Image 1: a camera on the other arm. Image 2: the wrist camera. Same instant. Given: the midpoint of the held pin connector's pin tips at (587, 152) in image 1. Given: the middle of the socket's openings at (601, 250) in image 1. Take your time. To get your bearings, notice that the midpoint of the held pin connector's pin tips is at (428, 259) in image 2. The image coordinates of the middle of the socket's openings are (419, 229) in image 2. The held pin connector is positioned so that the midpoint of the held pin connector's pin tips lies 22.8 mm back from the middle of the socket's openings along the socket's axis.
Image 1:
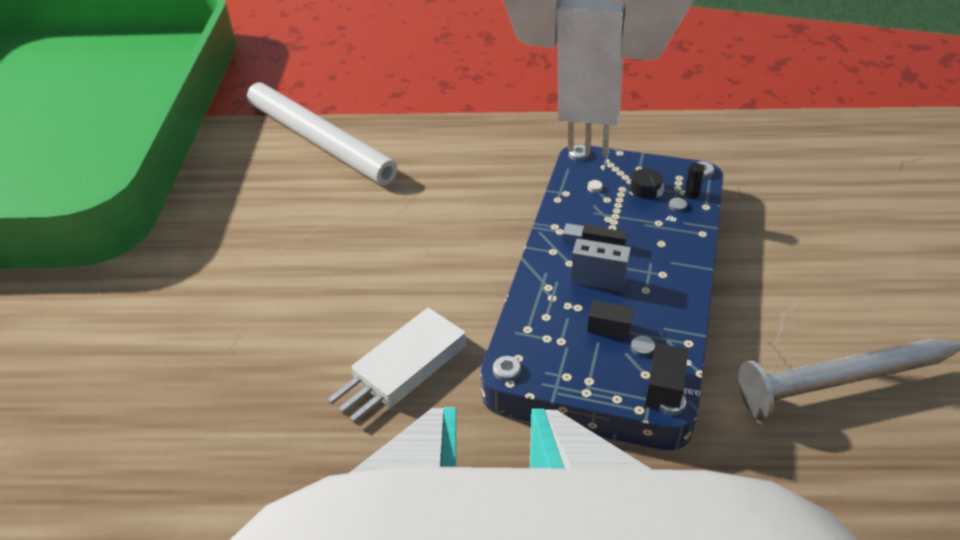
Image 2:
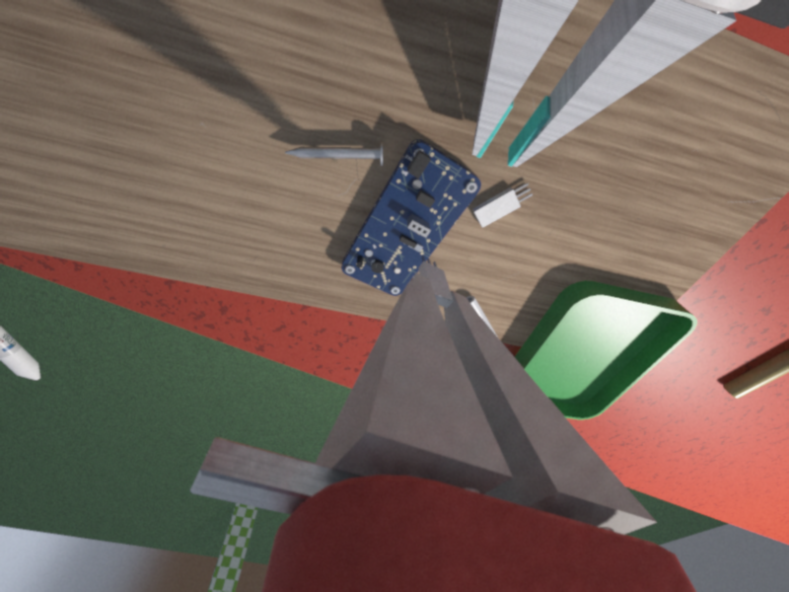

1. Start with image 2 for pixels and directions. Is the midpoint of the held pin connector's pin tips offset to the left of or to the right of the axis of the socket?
Right
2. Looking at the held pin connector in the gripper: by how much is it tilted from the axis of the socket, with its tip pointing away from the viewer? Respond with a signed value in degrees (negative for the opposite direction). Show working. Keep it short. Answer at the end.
If it were straight, the held pin connector would be seen about 33° from end-on
It's seen about 34° from end-on
Its rear end leans 34 - 33 = 1° away from the viewer, so its tip points toward the viewer
Final answer: -1
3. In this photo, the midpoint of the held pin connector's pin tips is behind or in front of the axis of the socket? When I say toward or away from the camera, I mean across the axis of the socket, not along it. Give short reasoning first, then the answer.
Image 2: tip at (428, 259), socket at (419, 229)
Image 1: tip at (587, 152), socket at (601, 250)
Let g be the gap along the axis, d the offset away from image 2's camera, and s the offset to the right in image 2
s ≈ 1.6 mm
In image 2 it looks 15.5 mm out along the axis: 0.46 g + 0.89 d - 0.01 s = 15.5
In image 1 it looks 19.5 mm out along the axis: 0.75 g + 0.52 d - 0.41 s = 19.5
Solving: g = 23.0 mm, d = 5.5 mm
Final answer: Behind
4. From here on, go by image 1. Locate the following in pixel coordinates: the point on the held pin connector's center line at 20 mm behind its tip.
(590, 62)
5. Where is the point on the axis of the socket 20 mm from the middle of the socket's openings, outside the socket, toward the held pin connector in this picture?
(609, 176)
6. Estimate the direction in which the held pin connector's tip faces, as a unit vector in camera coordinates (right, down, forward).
[0.07, 0.74, 0.67]
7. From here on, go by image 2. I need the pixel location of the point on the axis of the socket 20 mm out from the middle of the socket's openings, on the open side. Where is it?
(422, 247)
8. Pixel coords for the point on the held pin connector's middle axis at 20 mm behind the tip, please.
(435, 284)
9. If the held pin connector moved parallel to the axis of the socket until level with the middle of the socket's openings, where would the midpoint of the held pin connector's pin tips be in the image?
(424, 237)
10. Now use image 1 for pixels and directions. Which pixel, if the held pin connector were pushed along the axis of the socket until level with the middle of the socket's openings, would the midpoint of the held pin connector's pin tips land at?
(581, 237)
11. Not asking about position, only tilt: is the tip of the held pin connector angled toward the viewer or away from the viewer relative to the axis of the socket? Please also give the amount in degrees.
0°
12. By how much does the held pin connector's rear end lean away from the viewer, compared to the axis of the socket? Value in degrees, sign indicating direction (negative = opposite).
0
